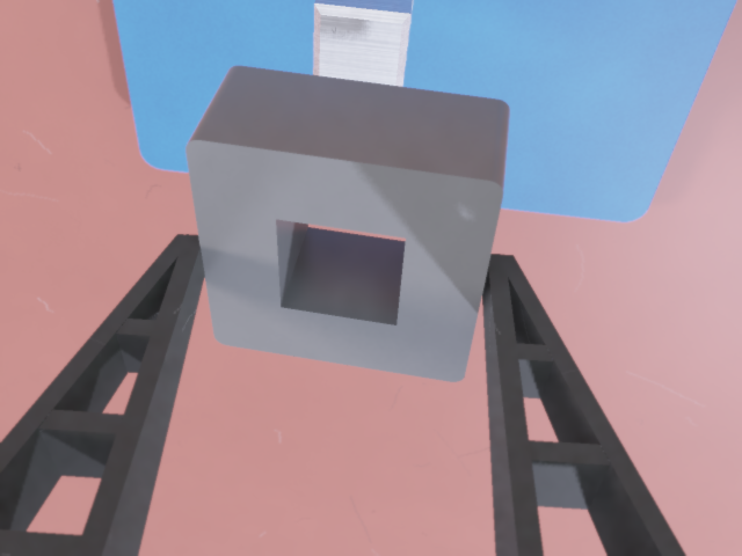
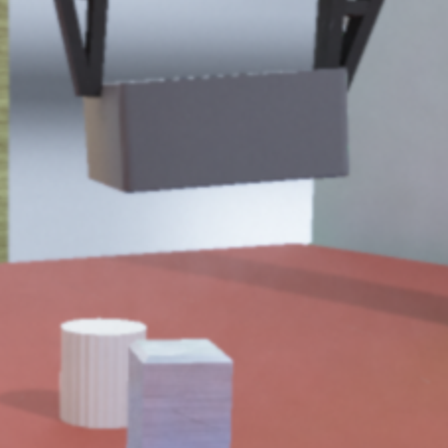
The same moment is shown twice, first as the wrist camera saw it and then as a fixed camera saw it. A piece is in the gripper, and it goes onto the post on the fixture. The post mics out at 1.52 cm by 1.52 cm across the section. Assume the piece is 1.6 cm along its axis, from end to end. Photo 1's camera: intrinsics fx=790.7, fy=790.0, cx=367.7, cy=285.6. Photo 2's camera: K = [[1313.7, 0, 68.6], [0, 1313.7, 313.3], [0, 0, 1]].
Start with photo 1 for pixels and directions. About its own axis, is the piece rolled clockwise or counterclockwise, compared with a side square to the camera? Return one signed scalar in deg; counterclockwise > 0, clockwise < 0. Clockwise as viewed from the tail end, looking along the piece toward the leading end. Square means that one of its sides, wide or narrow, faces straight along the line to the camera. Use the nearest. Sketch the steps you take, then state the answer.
Across its leading end, its midline runs from (237, 175) to (490, 211)
Square to the camera, that would run from (237, 157) to (484, 228)
So it's rolled about 10° counterclockwise
So: 10

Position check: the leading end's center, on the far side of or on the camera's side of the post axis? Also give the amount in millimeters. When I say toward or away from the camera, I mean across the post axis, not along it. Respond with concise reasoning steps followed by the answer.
Photo 1: leading end at (362, 193), post at (358, 55)
Photo 2: leading end at (210, 177), post at (179, 347)
Let g be the gap along the axis, d the offset away from photo 1's camera, and s the offset to the right in photo 1
s ≈ 4.2 mm
In photo 1 it looks 18.0 mm out along the axis: 0.51 g + 0.86 d - 0.03 s = 18.0
In photo 2 it looks 28.4 mm out along the axis: 0.98 g - 0.19 d + 0.02 s = 28.4
Solving: g = 29.6 mm, d = 3.5 mm
So: far side, 3.5 mm

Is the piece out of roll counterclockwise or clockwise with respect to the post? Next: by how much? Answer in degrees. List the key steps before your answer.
Across its leading end, its midline runs from (237, 175) to (490, 211)
Matched to the post, that would run from (237, 173) to (489, 213)
So it's rolled about 1° counterclockwise
So: counterclockwise, 1°

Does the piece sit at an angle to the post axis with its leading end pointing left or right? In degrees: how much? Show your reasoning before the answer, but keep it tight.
Leading end at (362, 193)
10 mm back along its center line: (348, 240)
If it were straight, that would be at (354, 241)
The difference has a component of 5.5 px left
At about 7.59 px/mm, that's 5.5 / 7.59 = 0.7 mm
Its tail end leans asin(0.7 / 10) = 4° that way, so its leading end points right
So: right, 4°
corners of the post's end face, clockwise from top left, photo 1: (320, 14), (402, 23), (394, 94), (318, 85)
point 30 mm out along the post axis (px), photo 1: (335, 169)
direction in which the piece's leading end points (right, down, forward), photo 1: [0.17, -0.71, 0.69]
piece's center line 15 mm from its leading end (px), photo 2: (206, 86)
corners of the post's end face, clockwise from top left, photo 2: (136, 340), (207, 339), (224, 353), (149, 355)
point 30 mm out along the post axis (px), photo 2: (182, 172)
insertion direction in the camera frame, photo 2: [-0.01, 0.99, 0.17]
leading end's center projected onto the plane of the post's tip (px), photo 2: (206, 351)
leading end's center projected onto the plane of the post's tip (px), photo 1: (380, 80)

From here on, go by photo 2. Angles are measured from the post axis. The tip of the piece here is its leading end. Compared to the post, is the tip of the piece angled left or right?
Right.

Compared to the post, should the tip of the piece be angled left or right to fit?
Left.
